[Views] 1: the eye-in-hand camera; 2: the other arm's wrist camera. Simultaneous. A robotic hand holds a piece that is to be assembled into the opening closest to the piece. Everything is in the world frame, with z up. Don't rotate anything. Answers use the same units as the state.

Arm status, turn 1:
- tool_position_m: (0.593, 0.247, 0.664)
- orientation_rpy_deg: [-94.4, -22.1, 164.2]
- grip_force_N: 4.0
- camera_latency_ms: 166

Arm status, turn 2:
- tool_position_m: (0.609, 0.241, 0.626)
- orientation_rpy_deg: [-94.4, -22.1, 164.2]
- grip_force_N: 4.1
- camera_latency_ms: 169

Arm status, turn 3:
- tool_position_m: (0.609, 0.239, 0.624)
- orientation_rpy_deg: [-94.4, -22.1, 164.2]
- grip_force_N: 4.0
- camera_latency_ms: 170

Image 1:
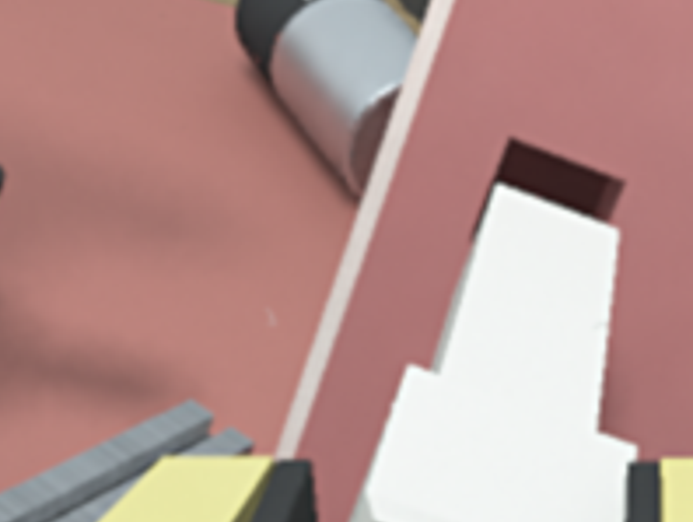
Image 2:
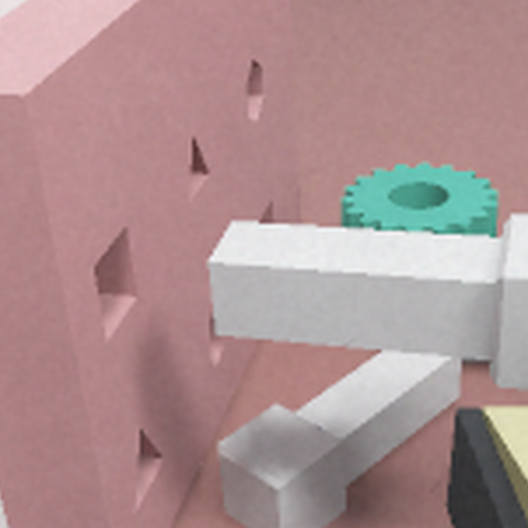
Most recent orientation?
[-94.4, -22.1, 164.2]
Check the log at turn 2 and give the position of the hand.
(0.609, 0.241, 0.626)
